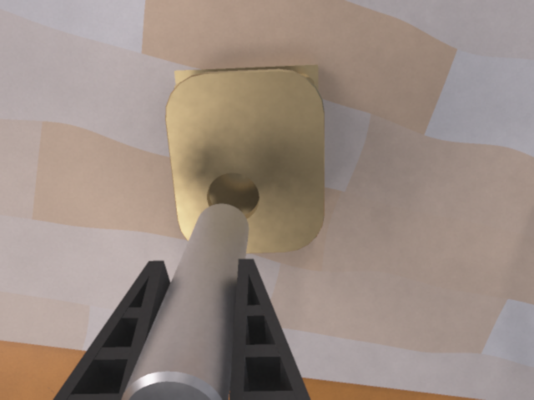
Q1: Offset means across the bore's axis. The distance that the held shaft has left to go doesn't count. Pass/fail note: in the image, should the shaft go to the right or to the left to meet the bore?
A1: To the right
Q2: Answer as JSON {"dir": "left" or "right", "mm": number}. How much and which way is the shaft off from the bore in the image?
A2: {"dir": "left", "mm": 0.9}
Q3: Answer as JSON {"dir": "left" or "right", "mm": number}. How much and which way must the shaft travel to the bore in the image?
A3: {"dir": "right", "mm": 0.9}
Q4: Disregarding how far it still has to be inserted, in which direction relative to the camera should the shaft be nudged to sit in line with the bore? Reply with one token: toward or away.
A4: toward
